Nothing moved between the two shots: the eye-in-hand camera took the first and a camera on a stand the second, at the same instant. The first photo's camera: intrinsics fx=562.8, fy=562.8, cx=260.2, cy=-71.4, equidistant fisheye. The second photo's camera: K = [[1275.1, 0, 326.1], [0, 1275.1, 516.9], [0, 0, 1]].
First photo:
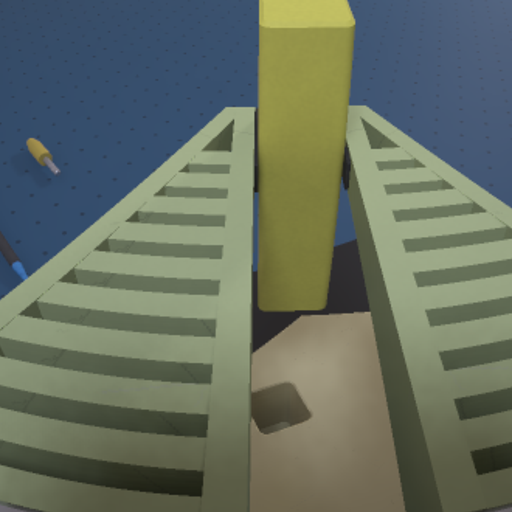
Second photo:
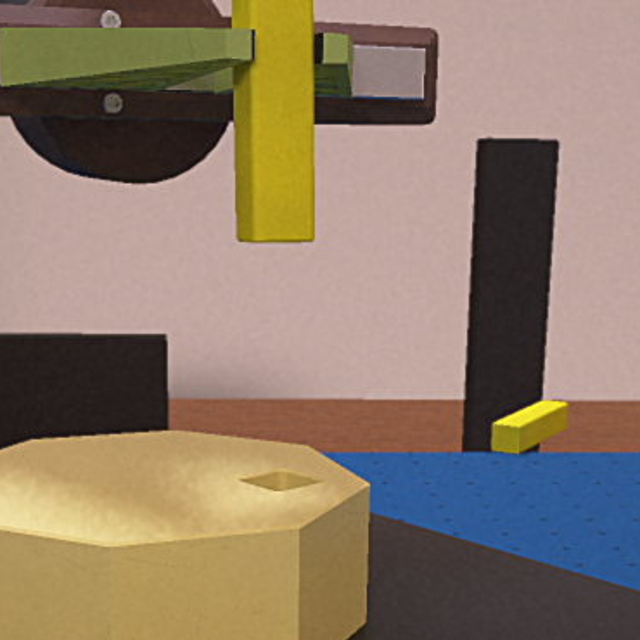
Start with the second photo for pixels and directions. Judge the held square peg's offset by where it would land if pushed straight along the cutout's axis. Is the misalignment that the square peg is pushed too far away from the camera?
No
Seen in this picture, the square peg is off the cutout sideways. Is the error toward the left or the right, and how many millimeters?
Toward the left, 1 mm
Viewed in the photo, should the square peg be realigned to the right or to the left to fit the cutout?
Right
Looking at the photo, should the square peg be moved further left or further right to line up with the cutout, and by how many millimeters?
Further right, 1 mm
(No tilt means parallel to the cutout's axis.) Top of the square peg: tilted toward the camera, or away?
Away
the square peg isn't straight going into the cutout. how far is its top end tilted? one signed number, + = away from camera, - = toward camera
+2°
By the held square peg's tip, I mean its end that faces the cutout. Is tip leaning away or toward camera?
toward
